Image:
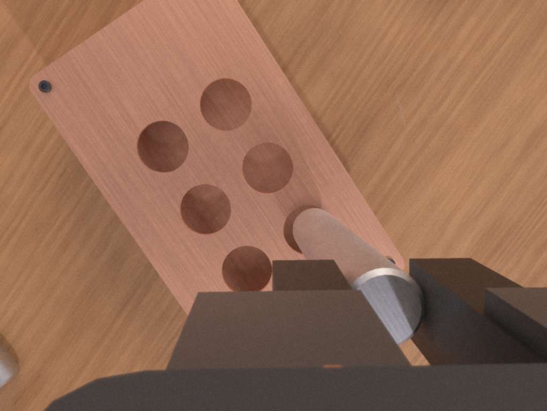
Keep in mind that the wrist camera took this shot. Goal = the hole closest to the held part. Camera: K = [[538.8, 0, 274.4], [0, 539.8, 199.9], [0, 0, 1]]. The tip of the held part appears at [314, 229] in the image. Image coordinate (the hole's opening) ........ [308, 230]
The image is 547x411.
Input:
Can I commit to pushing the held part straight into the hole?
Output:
Not yet. Tilt the held part's rear end 2° to the left, pivoting on its tip. Move the held part 1.2 mm to the left and 1.5 mm toward the bottom of the picture. Then slide it straight in.
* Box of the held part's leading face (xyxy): [295, 210, 332, 248]
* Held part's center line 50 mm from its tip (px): [340, 259]
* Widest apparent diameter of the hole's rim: 51 px
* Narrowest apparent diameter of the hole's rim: 49 px
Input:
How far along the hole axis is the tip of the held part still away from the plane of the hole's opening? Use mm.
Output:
Hard to tell from nearly end-on: about 0 to 19 mm. A look from the side would help.
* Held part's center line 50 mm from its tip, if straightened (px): [332, 259]
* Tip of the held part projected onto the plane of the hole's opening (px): [311, 226]
